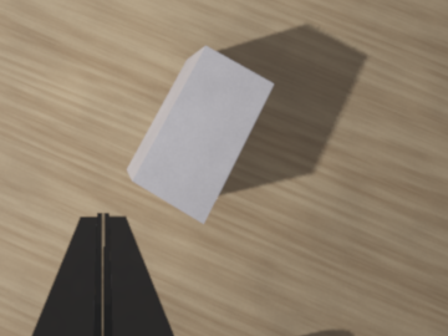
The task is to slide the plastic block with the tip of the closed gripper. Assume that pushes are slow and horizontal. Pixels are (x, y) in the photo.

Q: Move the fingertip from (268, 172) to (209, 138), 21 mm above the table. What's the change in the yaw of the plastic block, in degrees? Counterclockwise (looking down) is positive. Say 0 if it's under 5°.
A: 0
